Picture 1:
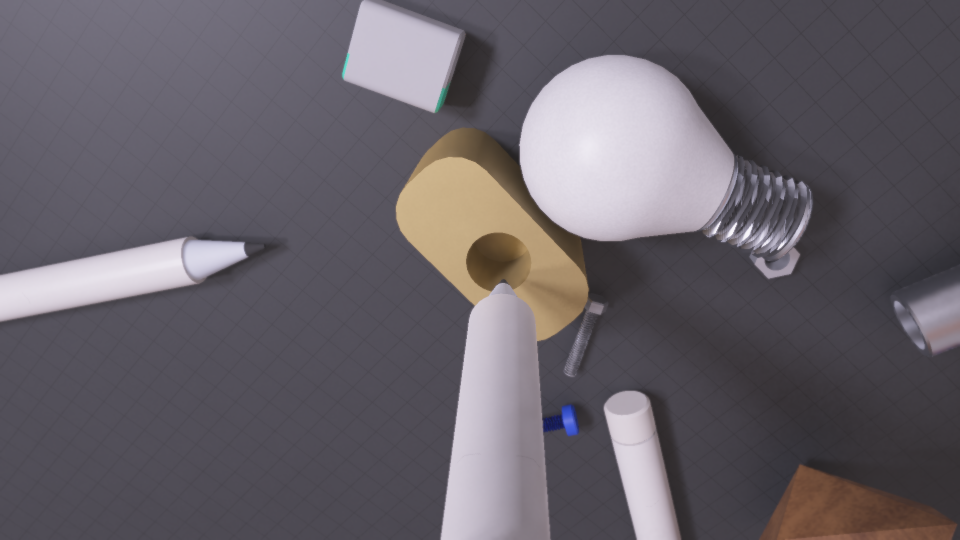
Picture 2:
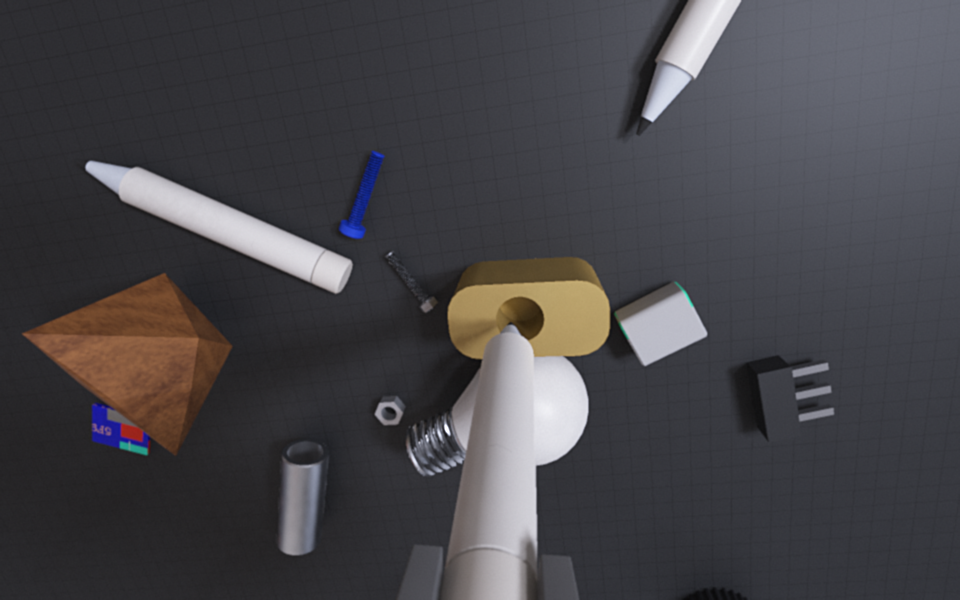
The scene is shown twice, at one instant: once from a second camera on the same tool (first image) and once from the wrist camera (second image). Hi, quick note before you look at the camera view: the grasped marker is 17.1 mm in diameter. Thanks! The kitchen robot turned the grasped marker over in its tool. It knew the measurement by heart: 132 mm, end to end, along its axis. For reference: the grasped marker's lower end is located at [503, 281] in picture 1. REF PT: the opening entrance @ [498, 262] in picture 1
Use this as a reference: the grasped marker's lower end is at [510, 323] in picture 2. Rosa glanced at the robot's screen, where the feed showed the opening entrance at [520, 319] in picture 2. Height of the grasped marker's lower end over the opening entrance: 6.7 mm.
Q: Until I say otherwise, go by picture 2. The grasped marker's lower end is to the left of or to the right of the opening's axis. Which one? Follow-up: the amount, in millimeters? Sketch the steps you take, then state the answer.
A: Leading end at [510, 323], opening at [520, 319]
Gap along the axis ≈ 6.7 mm
Pushed straight in, it lands at [511, 318]
Its miss has a component of 8.8 px to the left
Scale that way ≈ 2.48 px/mm
Offset = 8.8 / 2.48 = 3.5 mm
=> 3.5 mm left

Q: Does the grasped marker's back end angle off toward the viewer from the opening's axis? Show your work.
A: If it were straight, the grasped marker would be seen about 21° from end-on
It's seen about 23° from end-on
Its back end leans 23 - 21 = 2° away from the viewer, so its leading end points toward the viewer
=> No
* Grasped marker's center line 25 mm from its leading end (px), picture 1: [502, 320]
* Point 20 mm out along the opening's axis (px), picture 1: [494, 291]
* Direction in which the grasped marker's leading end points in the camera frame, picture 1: [0.05, -0.37, 0.93]
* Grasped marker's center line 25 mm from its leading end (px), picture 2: [508, 352]
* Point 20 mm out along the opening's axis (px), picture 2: [519, 338]
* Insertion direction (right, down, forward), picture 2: [0.08, -0.32, 0.95]
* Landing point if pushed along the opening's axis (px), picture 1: [504, 272]

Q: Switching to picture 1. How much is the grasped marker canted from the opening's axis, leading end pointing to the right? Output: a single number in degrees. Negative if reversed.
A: -2

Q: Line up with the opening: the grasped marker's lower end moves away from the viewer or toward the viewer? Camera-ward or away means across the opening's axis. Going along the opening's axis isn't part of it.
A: Toward

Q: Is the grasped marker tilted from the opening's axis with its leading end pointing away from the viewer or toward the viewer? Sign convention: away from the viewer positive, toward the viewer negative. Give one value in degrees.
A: +1

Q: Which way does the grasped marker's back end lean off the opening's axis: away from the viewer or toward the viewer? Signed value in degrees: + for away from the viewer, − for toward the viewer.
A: -1
